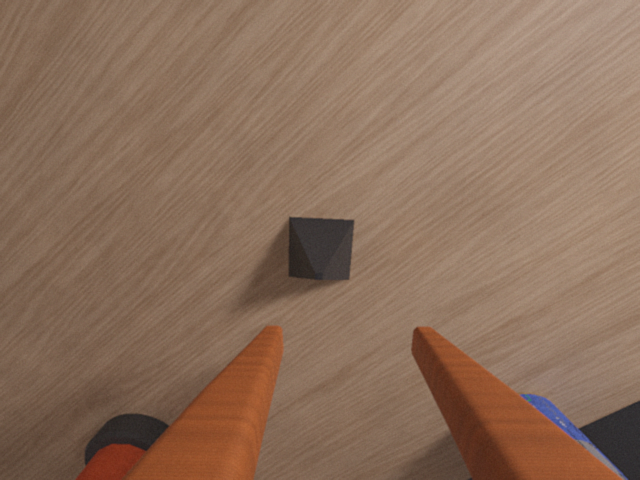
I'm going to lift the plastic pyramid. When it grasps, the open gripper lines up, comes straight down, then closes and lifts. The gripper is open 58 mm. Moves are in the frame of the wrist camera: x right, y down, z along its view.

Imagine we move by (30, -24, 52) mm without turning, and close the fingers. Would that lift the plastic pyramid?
No.

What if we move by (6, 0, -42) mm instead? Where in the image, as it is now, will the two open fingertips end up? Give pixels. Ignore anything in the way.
(282, 403) and (497, 406)

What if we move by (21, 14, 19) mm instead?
(328, 350) and (439, 351)
